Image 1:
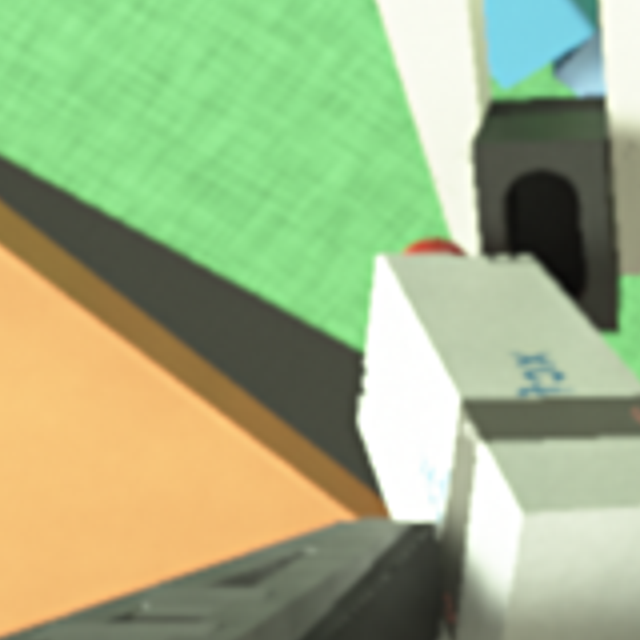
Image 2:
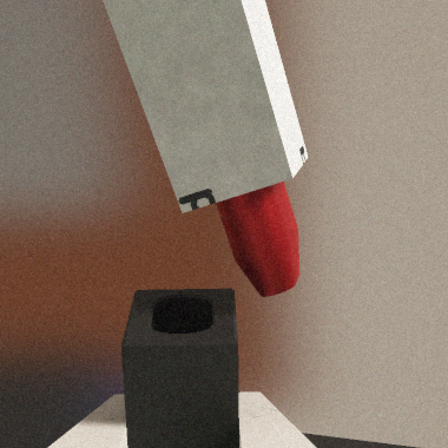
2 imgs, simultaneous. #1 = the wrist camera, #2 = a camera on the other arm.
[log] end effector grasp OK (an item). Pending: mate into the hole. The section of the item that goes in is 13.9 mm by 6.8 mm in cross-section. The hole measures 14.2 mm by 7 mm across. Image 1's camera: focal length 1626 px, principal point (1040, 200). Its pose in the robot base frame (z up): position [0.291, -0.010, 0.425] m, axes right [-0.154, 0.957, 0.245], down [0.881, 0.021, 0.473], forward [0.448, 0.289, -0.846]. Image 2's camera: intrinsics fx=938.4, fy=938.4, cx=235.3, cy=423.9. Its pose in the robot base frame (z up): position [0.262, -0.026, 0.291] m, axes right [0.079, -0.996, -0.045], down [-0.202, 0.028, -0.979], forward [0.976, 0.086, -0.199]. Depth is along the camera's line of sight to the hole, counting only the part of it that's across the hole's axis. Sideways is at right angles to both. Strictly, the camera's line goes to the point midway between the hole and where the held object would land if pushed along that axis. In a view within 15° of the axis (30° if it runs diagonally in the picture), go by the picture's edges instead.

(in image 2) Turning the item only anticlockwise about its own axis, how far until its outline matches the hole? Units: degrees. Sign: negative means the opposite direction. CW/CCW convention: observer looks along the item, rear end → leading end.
11

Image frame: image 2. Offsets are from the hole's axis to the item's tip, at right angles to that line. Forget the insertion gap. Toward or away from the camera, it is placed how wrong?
Too far away from the camera

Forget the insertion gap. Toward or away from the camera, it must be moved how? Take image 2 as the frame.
Toward the camera

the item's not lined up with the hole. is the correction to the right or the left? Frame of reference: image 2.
to the left

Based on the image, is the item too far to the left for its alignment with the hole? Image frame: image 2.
No

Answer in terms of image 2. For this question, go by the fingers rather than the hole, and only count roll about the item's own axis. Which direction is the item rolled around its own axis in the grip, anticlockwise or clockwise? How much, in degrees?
Clockwise, 14°

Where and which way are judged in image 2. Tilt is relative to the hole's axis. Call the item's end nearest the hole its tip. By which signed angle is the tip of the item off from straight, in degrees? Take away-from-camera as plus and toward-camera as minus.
-5°

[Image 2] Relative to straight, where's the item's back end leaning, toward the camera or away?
It's leaning away from the camera.

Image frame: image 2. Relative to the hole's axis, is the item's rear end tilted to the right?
No

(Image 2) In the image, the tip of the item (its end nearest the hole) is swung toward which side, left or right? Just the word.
right
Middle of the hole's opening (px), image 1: (546, 242)
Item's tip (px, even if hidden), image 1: (417, 289)
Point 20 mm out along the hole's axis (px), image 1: (531, 308)
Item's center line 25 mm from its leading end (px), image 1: (479, 395)
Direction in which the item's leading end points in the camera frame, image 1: [-0.51, -0.30, 0.80]
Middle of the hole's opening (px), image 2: (182, 312)
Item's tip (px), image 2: (280, 284)
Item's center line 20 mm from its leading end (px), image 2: (227, 117)
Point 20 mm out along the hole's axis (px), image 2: (176, 135)
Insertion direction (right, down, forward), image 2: [0.01, 0.91, 0.42]
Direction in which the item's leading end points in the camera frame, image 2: [0.32, 0.89, 0.33]
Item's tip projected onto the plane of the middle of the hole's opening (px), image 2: (280, 302)
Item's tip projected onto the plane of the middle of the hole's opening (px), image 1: (421, 282)
